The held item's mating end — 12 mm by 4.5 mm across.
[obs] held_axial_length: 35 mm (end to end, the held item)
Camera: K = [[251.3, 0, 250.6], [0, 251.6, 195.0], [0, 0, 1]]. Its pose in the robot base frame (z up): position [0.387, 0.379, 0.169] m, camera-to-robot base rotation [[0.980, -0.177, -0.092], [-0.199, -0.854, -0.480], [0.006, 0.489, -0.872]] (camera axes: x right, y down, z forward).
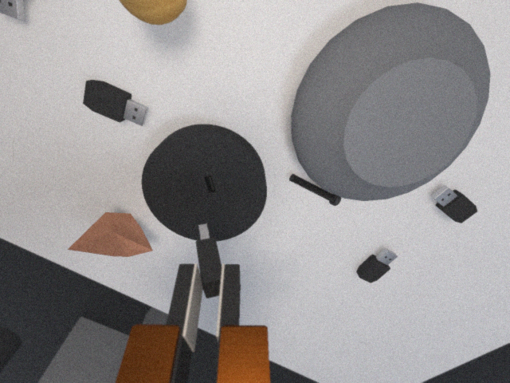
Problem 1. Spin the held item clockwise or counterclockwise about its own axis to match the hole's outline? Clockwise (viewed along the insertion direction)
counterclockwise
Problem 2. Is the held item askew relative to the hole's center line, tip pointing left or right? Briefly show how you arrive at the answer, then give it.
Tip at (203, 231)
30 mm back along its center line: (212, 279)
If it were straight, that would be at (193, 272)
The difference has a component of 20.9 px right
At about 2.19 px/mm, that's 20.9 / 2.19 = 9.5 mm
Its back end leans asin(9.5 / 30) = 18° that way, so its tip points left
Answer: left
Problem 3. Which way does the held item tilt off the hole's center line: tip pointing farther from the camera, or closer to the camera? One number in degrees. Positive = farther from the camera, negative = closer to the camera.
-8
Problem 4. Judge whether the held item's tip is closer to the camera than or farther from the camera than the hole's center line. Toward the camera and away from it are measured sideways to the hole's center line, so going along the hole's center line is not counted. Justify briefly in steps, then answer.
Tip at (203, 231), hole at (210, 184)
Gap along the axis ≈ 39.0 mm
Pushed straight in, it lands at (212, 196)
Its miss has a component of 11.0 px farther from the camera
Scale that way ≈ 1.29 px/mm
Offset = 11.0 / 1.29 = 8.5 mm
Answer: farther
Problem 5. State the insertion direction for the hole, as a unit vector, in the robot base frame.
[0.00, 0.00, -1.00]
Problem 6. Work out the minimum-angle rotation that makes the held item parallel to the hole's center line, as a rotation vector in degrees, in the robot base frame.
[-16, -12, 0]
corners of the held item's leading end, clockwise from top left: (198, 224), (206, 223), (208, 237), (200, 238)
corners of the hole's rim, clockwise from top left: (203, 176), (211, 175), (216, 191), (209, 193)
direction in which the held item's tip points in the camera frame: [-0.27, -0.65, 0.71]
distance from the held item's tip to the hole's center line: 9.4 mm
